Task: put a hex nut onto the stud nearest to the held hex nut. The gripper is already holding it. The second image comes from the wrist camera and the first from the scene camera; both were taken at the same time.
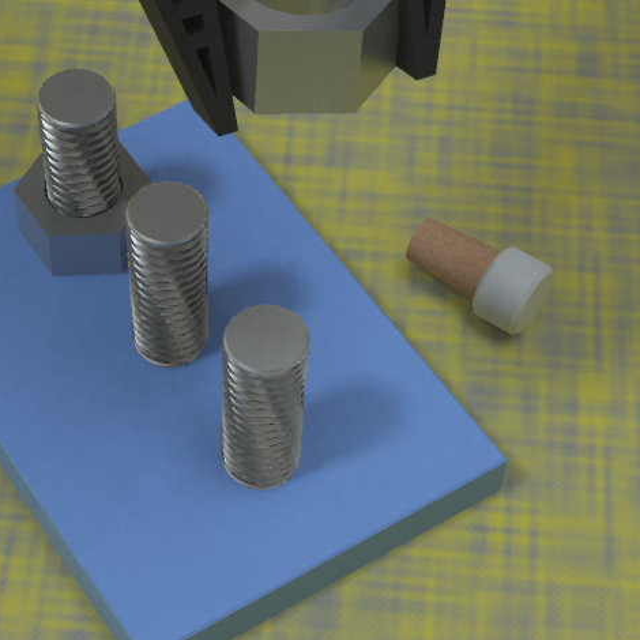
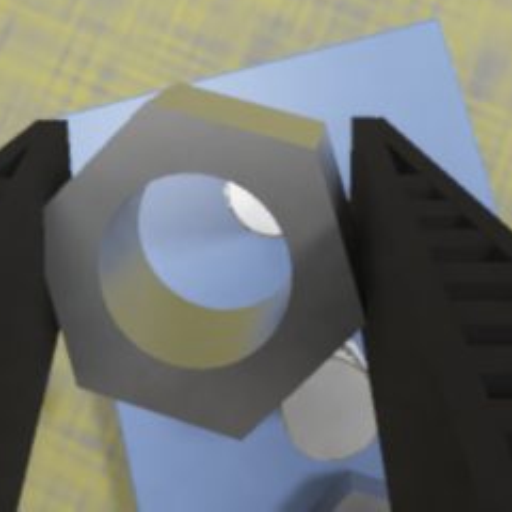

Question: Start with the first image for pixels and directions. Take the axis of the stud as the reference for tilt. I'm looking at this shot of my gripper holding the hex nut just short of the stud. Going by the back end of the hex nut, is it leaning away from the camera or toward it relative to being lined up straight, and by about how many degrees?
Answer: Away from the camera, 15°

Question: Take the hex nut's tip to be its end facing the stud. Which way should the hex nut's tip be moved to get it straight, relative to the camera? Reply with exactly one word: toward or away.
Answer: away

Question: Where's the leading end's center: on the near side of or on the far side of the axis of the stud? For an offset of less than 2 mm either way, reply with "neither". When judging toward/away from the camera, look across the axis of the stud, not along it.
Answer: far side

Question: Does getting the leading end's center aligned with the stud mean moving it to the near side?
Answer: yes
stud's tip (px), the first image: (266, 337)
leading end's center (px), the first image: (297, 69)
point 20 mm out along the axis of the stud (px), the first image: (269, 267)
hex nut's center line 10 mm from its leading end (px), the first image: (302, 9)
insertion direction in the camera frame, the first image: [0.03, 0.50, 0.86]
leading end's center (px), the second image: (220, 226)
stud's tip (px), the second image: (273, 188)
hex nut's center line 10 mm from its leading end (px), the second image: (201, 258)
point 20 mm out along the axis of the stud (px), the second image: (271, 187)
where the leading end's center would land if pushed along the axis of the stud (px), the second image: (245, 214)
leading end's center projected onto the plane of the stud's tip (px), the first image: (282, 313)

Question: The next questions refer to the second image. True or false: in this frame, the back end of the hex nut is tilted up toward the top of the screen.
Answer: False
